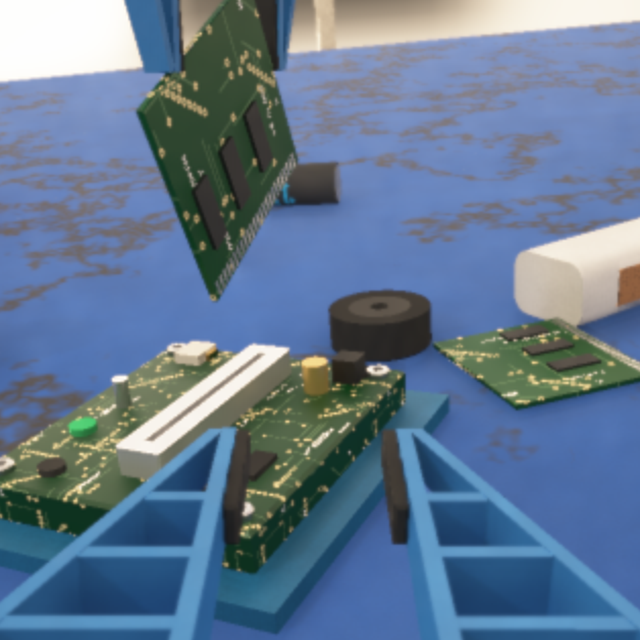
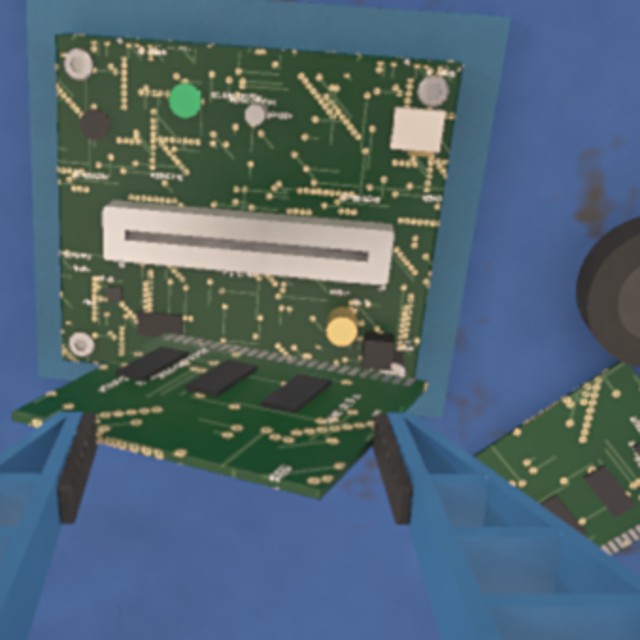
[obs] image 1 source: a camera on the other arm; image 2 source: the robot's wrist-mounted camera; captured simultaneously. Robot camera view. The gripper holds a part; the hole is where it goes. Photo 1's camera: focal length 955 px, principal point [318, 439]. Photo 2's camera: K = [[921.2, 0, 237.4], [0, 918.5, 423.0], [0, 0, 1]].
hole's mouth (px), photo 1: [210, 393]
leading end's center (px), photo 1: [258, 226]
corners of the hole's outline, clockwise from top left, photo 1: [143, 440], [258, 352], [266, 353], [152, 441]
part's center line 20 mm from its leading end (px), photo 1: [233, 151]
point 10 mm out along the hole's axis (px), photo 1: [205, 354]
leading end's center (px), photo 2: [289, 358]
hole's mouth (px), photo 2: [245, 245]
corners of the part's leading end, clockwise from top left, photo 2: [170, 332], [424, 379], [423, 388], [170, 340]
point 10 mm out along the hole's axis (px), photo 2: [240, 257]
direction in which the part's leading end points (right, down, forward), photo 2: [0.48, -0.35, 0.80]
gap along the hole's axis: 38 mm
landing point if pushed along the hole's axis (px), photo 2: [299, 298]
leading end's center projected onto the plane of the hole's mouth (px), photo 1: [274, 377]
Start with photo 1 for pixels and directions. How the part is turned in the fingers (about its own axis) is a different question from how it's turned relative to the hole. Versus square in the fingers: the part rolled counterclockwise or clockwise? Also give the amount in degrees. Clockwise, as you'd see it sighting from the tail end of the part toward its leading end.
0 degrees
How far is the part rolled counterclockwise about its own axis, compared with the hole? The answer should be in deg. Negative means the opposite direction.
3
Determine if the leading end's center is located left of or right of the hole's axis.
right
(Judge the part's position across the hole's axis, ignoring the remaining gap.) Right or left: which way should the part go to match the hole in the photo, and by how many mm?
Left, 16 mm
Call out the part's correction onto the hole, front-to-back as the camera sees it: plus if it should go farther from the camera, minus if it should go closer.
-5 mm
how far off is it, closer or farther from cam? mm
farther, 5 mm
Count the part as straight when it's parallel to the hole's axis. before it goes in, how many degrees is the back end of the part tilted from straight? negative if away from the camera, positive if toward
+19°
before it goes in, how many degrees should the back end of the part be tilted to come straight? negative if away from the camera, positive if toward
-19°
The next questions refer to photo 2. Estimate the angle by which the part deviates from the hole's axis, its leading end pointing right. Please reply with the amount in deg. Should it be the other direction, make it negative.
21
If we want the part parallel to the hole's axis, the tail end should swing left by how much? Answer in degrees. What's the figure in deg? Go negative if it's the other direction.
-21
